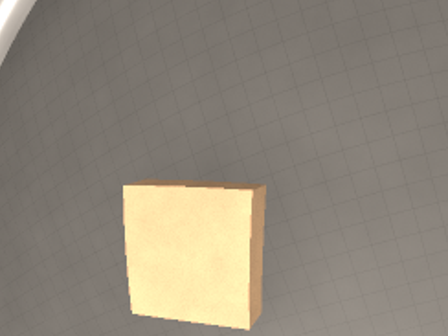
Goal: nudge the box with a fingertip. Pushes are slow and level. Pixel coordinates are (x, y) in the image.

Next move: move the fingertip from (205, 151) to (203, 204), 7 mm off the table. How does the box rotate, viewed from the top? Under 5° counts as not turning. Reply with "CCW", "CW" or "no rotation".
no rotation
